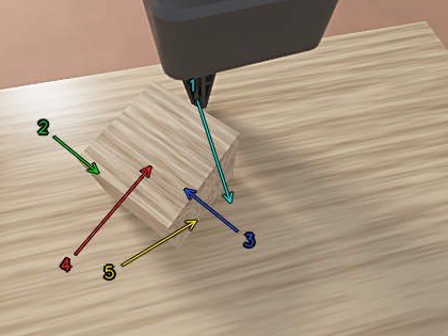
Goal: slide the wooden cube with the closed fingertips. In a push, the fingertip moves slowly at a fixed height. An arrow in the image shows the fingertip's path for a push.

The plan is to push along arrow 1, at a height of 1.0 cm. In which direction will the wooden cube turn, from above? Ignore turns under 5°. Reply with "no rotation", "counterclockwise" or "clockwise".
clockwise
